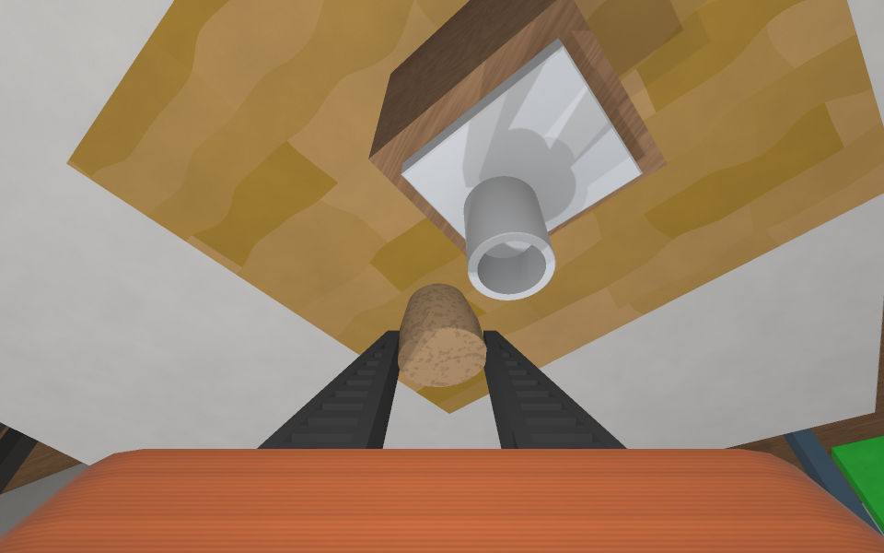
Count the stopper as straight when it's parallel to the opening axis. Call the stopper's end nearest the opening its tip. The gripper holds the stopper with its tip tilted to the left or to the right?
The tip is tilted to the left.
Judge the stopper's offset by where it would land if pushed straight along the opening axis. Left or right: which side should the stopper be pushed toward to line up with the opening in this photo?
right
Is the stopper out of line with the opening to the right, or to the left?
left
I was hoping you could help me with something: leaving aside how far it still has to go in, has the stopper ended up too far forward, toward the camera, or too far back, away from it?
forward
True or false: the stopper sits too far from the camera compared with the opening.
False
